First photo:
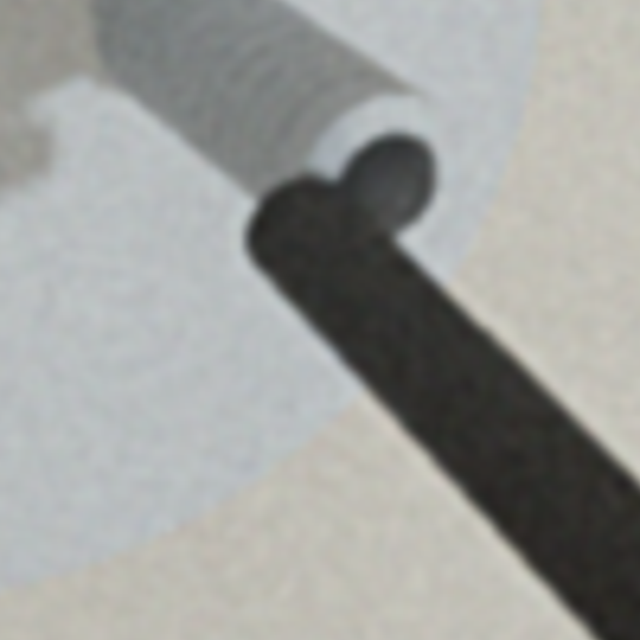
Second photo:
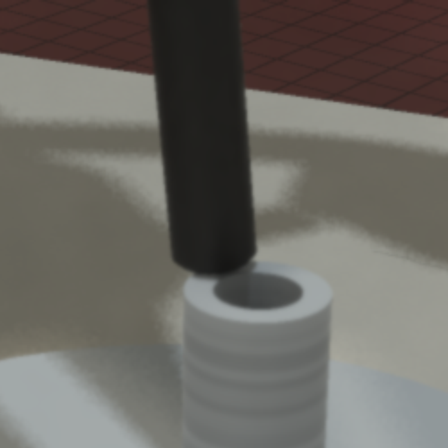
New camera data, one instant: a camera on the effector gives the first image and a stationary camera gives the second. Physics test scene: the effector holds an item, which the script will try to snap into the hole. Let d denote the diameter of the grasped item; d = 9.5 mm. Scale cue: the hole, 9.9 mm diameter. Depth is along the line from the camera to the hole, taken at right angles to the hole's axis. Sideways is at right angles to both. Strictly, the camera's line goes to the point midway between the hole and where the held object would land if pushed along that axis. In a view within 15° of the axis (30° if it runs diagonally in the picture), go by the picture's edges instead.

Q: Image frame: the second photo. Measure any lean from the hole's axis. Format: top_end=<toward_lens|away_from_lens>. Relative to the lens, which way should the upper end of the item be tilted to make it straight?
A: top_end=away_from_lens
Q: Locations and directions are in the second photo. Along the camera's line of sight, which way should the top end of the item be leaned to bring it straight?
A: Away from the camera
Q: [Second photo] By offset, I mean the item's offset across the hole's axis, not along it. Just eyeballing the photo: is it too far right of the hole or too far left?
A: It's too far left.
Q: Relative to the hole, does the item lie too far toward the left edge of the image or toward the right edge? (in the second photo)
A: It lies too far toward the left edge.
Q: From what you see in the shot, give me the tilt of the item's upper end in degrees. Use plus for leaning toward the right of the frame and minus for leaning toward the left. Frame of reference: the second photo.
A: -5°
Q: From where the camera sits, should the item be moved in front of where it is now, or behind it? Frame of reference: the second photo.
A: in front
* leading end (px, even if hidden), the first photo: (295, 223)
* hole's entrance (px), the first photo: (387, 186)
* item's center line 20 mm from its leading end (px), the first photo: (421, 354)
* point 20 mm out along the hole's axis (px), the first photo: (522, 287)
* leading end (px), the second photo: (214, 258)
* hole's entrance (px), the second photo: (258, 291)
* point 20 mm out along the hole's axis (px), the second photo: (262, 114)
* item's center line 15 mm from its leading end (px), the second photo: (203, 131)
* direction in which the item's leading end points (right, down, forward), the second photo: [0.04, 0.85, 0.53]
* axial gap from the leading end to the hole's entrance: 1 mm
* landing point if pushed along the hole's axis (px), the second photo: (214, 263)
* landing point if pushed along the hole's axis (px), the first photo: (292, 220)
